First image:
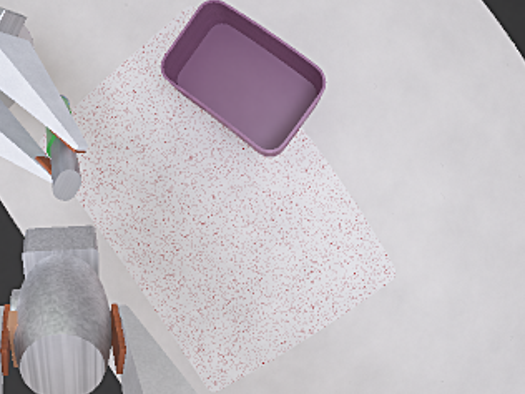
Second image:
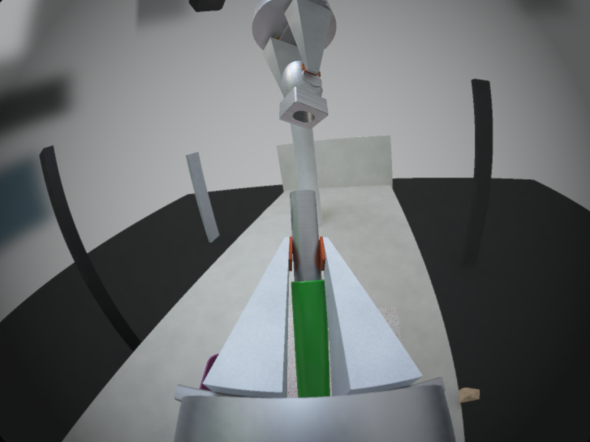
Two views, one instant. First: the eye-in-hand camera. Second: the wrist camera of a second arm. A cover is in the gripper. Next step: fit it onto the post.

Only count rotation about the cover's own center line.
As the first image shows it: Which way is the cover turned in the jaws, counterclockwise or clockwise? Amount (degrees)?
4° counterclockwise
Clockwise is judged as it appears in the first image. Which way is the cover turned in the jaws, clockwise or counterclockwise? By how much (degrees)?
4° counterclockwise
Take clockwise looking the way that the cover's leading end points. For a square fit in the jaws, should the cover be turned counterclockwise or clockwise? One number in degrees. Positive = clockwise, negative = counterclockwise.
4
